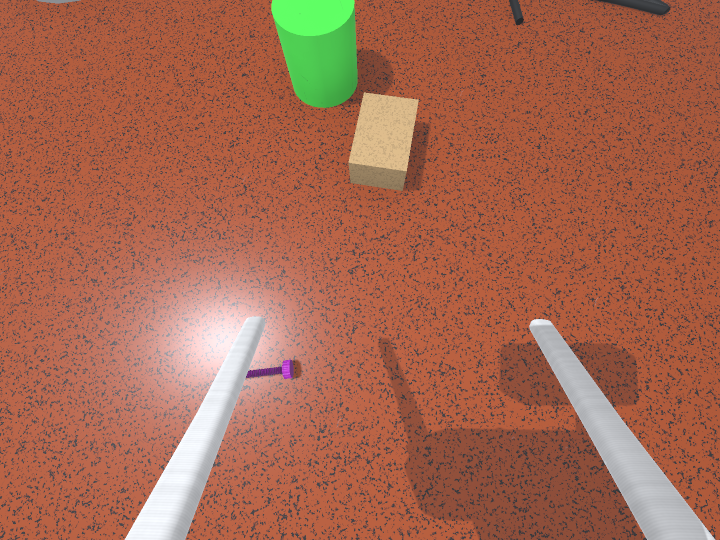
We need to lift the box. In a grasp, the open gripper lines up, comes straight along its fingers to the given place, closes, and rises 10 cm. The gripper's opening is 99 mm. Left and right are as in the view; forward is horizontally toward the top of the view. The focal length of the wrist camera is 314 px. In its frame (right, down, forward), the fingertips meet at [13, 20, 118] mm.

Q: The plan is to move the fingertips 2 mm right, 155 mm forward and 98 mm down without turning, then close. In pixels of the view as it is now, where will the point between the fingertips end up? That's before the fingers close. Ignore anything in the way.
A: [383, 139]

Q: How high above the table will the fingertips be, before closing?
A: 7 mm

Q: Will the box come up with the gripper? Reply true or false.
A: true
